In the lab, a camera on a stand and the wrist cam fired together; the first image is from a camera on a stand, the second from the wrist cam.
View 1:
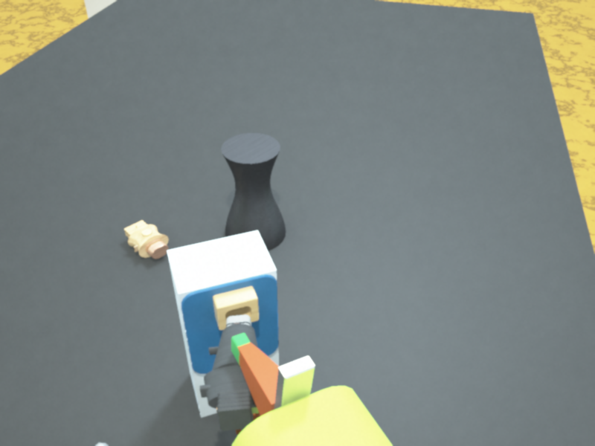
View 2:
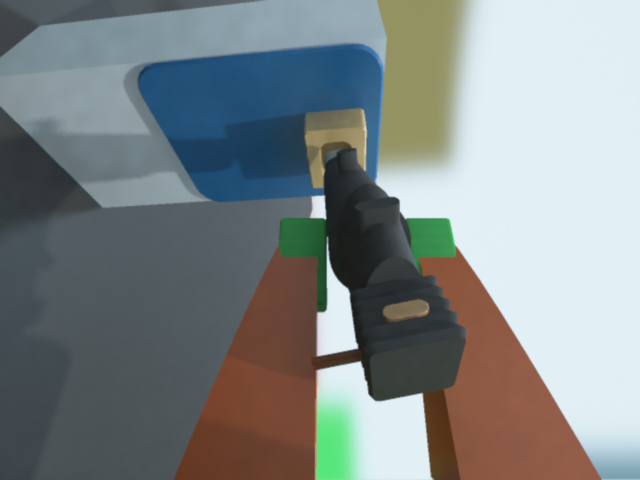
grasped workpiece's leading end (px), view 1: (238, 321)
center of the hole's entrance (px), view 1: (238, 314)
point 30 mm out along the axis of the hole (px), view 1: (253, 356)
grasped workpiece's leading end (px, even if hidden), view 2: (338, 169)
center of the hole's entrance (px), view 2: (336, 161)
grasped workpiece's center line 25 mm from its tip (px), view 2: (355, 213)
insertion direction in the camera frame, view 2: [0.00, -0.82, 0.57]
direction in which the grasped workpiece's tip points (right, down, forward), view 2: [-0.12, -0.63, 0.77]
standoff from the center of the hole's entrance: 5 mm
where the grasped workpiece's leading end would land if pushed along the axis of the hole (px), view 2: (338, 158)
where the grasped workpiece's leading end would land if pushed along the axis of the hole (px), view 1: (236, 314)
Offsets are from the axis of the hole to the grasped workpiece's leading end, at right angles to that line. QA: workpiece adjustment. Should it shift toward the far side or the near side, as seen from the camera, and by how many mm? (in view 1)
Far side, 1 mm
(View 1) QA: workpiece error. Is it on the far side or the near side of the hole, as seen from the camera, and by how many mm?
Near side, 1 mm
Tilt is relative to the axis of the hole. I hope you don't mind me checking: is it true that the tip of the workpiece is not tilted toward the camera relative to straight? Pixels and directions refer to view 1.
Yes
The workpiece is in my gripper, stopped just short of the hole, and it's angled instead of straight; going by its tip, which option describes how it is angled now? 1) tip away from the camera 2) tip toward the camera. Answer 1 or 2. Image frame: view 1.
1
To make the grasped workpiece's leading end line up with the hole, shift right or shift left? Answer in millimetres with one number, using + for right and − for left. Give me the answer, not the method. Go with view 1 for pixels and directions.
1
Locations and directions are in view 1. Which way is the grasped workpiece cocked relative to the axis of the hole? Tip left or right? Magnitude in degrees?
14° right
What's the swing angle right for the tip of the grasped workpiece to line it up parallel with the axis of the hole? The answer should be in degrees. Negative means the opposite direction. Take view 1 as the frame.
-14
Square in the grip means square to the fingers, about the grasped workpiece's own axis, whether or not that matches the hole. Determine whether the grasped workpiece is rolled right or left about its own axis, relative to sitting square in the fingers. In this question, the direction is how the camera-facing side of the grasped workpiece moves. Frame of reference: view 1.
left
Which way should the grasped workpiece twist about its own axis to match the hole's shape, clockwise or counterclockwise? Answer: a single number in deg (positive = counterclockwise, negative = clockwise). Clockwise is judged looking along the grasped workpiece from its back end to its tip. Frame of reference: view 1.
-2
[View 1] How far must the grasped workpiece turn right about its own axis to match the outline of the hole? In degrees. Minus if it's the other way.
2
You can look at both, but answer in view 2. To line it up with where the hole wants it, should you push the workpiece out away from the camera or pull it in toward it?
Push out
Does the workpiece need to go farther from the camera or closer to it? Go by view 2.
Farther from the camera, by 1 mm.
